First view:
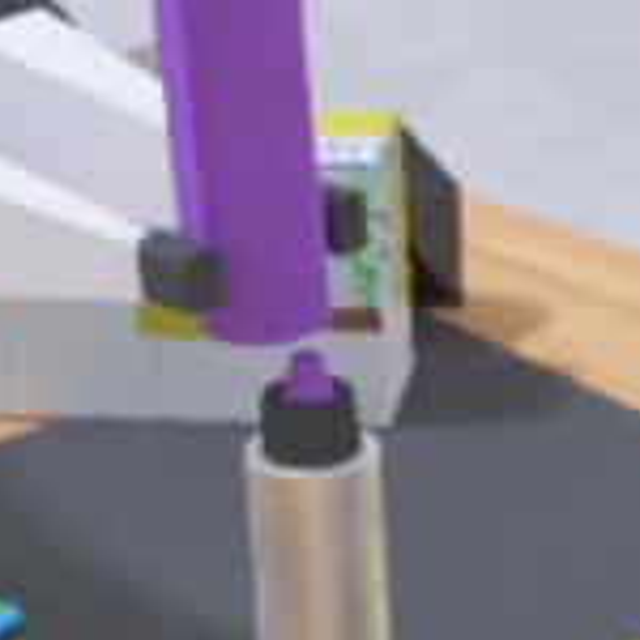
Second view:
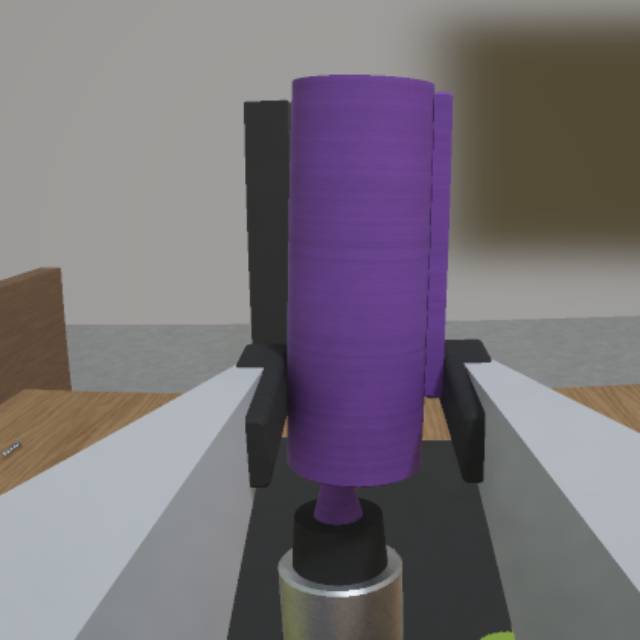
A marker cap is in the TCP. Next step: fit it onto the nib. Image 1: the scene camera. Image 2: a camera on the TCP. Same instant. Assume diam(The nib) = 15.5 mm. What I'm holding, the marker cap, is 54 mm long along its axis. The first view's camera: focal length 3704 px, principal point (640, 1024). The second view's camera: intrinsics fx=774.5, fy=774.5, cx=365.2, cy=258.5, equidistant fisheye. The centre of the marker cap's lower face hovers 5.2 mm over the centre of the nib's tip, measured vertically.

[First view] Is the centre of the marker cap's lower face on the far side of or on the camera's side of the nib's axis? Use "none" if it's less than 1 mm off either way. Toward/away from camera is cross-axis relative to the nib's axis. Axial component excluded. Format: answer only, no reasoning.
far side
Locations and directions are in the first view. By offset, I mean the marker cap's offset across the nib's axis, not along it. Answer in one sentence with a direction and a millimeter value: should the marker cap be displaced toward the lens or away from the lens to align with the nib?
It should be displaced 2.0 mm toward the lens.
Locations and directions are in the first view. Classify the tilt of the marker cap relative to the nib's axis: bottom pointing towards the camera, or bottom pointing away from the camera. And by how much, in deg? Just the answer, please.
2° away
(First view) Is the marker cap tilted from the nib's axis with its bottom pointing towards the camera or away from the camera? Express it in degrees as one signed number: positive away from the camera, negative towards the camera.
2
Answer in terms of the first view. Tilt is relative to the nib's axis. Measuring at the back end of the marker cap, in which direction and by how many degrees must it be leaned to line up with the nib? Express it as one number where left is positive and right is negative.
-2°
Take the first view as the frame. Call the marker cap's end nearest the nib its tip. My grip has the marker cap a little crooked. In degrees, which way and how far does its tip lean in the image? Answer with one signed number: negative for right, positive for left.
-2°
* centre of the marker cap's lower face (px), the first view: (265, 319)
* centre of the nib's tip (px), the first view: (305, 355)
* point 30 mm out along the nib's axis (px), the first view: (292, 160)
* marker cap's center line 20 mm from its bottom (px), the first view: (252, 191)
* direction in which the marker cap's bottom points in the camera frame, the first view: [0.04, 0.82, 0.58]
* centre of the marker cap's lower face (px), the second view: (354, 461)
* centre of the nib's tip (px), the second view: (337, 480)
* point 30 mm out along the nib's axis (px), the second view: (331, 290)
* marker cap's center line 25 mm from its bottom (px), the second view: (358, 294)
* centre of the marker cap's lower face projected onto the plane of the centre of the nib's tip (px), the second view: (355, 493)
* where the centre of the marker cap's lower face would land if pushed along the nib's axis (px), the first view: (268, 351)
